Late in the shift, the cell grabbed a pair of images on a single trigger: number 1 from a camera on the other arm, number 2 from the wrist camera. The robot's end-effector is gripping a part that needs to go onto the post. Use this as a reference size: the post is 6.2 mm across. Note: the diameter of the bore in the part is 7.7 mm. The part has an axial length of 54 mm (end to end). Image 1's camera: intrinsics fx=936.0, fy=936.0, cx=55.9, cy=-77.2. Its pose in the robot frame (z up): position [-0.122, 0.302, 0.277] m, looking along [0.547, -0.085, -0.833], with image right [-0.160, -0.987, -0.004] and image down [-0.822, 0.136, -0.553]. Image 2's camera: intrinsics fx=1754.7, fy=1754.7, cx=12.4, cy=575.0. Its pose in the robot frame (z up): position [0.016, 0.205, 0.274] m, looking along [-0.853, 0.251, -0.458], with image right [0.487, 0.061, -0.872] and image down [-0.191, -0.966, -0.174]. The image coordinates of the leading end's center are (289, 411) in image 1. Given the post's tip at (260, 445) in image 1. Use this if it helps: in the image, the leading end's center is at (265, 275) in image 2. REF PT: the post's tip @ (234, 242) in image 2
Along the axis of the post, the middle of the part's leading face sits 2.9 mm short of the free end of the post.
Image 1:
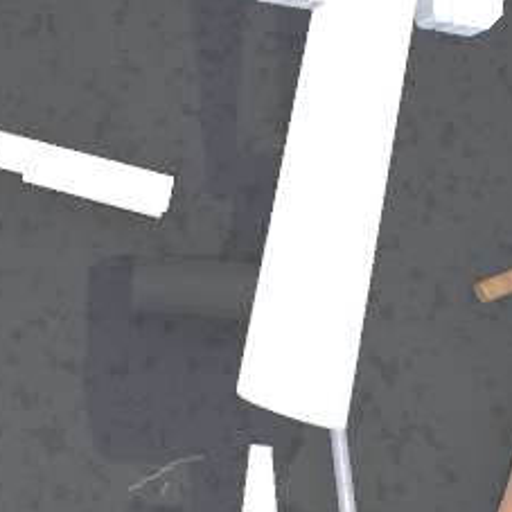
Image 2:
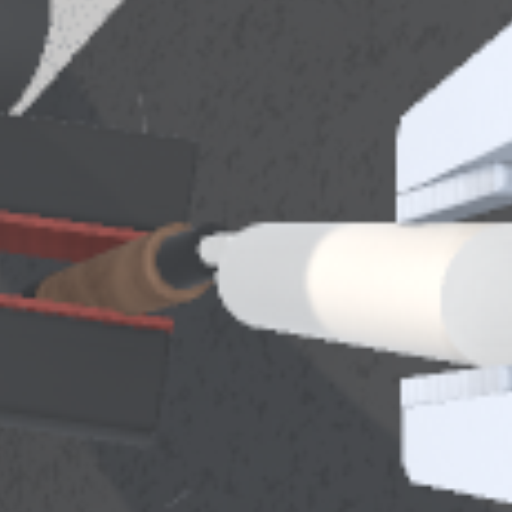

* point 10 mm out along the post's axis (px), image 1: (262, 327)
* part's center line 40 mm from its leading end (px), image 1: (362, 14)
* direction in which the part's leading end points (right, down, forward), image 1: [-0.27, 0.91, -0.30]
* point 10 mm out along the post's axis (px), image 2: (277, 226)
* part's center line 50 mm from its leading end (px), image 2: (487, 295)
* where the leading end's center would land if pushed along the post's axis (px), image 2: (253, 279)
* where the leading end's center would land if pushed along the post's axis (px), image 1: (289, 445)
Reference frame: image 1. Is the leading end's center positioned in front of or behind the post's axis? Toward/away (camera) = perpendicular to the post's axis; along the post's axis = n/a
behind
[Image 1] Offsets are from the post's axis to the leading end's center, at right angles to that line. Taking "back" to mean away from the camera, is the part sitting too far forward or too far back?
too far back
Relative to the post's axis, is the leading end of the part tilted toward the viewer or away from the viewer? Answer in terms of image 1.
away
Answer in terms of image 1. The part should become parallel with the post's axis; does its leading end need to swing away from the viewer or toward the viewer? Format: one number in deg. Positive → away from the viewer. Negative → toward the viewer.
-2
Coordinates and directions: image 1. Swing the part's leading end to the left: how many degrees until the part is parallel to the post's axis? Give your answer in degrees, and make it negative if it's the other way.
-11
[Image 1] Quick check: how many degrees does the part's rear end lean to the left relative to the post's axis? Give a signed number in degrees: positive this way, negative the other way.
-11
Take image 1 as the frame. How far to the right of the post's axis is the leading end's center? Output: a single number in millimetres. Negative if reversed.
3
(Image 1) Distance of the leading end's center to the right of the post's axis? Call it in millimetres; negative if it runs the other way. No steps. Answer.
3
